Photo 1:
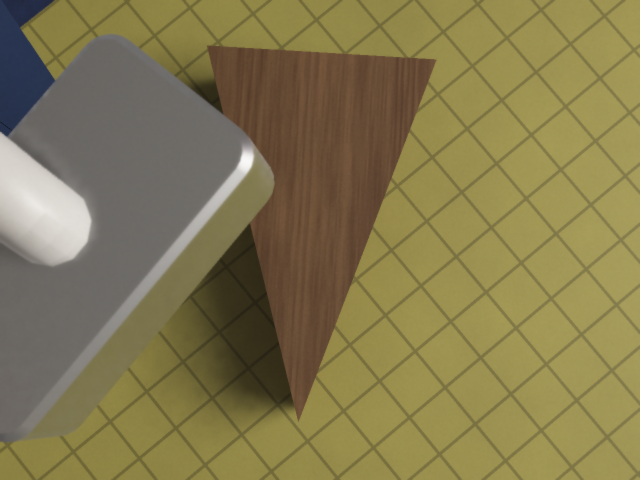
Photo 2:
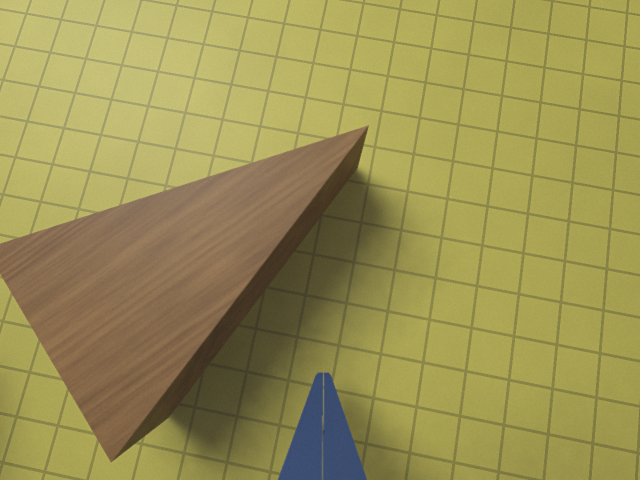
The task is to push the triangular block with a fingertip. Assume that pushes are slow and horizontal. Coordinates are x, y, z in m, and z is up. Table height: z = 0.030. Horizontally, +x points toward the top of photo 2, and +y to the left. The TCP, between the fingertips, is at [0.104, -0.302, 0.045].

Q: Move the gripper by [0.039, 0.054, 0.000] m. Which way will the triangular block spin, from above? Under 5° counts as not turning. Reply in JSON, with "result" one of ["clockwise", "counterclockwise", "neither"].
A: {"result": "neither"}

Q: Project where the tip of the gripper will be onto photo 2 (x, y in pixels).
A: [182, 269]

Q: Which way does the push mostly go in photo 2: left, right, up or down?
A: left

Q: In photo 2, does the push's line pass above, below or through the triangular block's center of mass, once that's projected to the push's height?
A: Through it

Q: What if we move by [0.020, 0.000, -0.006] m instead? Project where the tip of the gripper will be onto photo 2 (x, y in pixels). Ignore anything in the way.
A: [322, 319]

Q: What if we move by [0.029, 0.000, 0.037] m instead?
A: [322, 294]

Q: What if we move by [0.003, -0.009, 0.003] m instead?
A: [347, 370]

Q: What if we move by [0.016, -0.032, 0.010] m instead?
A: [417, 334]
